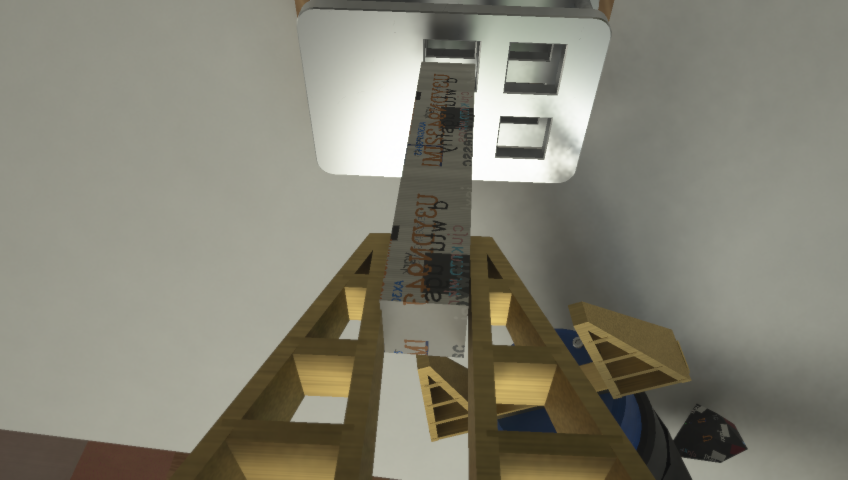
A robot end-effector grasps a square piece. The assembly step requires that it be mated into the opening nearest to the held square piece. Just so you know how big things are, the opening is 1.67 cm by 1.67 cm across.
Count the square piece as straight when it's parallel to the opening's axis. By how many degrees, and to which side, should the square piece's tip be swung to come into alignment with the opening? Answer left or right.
2.0 degrees, left

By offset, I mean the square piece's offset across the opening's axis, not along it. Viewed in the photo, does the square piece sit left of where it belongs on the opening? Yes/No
Yes

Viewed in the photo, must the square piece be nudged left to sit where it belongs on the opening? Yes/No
No

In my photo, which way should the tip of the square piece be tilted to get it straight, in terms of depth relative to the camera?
Toward the camera

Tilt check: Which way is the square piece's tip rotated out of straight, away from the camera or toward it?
The tip is rotated 2.2° away from the camera.
